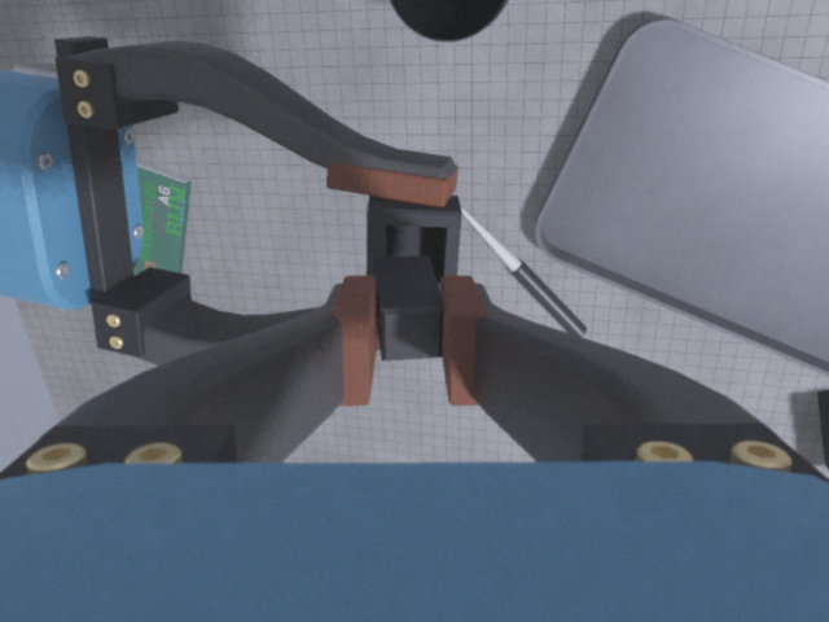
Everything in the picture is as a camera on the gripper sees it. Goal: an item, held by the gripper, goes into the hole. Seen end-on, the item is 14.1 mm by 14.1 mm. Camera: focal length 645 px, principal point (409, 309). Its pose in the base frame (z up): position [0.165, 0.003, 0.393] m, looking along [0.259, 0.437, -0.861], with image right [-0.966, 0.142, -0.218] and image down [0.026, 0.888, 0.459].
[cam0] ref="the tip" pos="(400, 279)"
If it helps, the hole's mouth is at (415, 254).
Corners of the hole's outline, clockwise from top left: (385, 225), (447, 227), (443, 283), (384, 281)
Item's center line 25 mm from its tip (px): (412, 333)
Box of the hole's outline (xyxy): [384, 225, 447, 283]
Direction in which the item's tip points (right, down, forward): [-0.11, -0.53, 0.84]
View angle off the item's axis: 29.7°
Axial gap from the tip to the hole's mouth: 11.3 mm
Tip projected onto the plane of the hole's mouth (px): (401, 262)
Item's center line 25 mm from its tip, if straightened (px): (399, 324)
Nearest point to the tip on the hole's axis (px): (415, 271)

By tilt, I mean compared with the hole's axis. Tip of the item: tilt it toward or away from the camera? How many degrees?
Away, 5.8°

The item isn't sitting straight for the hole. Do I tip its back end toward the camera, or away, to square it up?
Toward

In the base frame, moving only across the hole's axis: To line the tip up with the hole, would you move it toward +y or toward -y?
-y

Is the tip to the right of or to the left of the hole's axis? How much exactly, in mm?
Left, 3.8 mm

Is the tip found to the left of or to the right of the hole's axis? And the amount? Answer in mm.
Left, 3.8 mm

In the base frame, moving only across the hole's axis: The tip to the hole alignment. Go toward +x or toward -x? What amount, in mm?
-x, 4.0 mm

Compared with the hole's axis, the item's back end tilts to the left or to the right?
Right

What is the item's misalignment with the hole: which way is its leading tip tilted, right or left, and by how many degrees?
Left, 6.2 degrees

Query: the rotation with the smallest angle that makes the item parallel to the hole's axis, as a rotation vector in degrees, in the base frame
[6, 5, 1]

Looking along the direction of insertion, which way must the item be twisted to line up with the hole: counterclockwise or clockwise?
clockwise

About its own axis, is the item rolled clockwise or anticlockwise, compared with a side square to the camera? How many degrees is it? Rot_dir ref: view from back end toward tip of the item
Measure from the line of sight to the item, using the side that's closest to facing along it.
Clockwise, 9.9°

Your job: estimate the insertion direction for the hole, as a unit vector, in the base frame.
[0.22, 0.00, -0.97]

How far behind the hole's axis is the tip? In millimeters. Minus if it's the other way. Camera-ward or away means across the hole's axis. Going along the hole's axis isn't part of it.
+2.2

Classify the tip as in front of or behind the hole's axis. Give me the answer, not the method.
Behind
